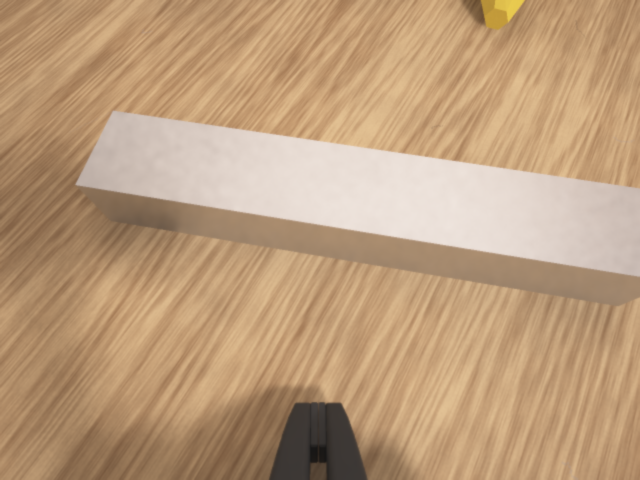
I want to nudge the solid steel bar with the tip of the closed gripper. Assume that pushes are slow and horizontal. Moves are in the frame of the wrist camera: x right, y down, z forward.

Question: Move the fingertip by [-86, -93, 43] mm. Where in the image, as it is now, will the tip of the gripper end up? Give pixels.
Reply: [114, 147]

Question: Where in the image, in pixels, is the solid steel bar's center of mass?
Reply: [362, 207]

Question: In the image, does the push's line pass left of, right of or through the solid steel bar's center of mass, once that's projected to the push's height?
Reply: Left of it

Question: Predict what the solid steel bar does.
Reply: It slides, and turns clockwise by about 15° (seen from above).

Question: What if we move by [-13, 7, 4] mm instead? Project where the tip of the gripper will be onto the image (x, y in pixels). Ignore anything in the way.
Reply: [279, 426]
